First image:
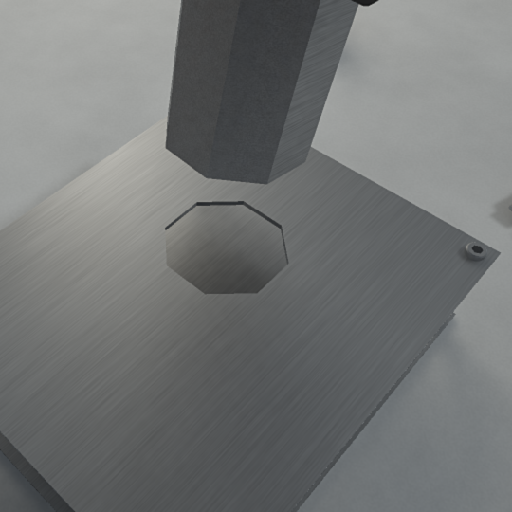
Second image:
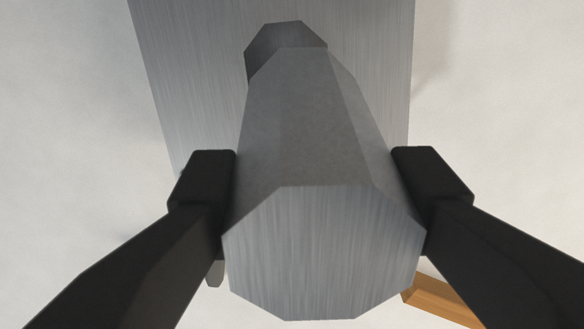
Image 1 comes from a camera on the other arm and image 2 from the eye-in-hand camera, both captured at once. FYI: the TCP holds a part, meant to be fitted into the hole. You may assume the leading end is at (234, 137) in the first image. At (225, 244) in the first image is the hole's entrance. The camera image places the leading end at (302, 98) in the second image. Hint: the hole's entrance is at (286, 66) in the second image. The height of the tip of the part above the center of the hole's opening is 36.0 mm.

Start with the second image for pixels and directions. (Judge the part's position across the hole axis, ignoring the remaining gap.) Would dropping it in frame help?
No

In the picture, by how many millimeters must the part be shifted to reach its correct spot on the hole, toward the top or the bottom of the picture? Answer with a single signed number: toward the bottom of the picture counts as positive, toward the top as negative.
-3.6 mm

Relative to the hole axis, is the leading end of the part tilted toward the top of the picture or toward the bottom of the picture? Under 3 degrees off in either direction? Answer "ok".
Up

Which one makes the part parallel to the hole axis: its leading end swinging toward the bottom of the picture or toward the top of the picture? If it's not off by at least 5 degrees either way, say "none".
Down

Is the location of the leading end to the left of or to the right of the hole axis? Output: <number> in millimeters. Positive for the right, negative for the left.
5.2

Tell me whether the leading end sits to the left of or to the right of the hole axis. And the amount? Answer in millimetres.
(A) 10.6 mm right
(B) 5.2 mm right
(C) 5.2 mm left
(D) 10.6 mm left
B
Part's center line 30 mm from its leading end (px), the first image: (259, 25)
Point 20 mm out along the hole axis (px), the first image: (232, 198)
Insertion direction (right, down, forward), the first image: [0.02, 0.59, 0.81]
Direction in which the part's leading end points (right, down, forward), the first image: [-0.07, 0.65, 0.75]
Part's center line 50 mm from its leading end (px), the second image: (313, 185)
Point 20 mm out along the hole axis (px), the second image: (287, 77)
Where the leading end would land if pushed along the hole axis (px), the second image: (298, 74)
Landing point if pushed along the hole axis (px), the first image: (222, 229)

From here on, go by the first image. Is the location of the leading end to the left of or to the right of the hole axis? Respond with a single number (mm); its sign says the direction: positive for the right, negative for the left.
-1.7

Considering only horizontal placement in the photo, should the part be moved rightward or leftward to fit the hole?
It should be moved rightward.
